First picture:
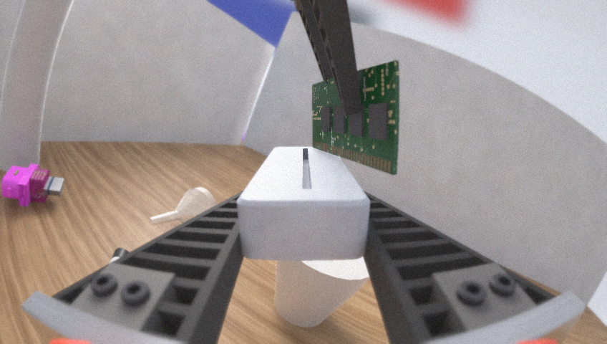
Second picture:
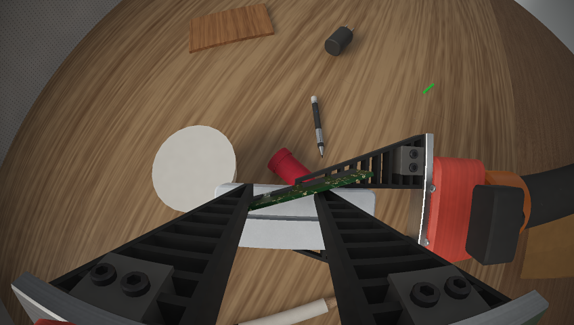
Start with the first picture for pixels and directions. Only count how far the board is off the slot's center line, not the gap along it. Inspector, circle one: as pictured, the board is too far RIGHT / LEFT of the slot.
Right
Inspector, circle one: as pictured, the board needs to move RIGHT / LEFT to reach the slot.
Left
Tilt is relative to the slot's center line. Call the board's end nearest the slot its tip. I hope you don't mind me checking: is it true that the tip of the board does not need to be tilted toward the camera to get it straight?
Yes
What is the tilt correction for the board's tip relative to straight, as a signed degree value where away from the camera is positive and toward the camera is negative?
+2°
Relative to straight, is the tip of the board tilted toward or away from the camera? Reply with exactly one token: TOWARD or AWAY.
TOWARD
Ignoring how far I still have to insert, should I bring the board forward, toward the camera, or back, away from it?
I should bring it forward.
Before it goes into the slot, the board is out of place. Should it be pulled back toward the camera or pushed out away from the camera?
Pulled back
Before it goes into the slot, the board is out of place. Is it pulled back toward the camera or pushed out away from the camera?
Pushed out
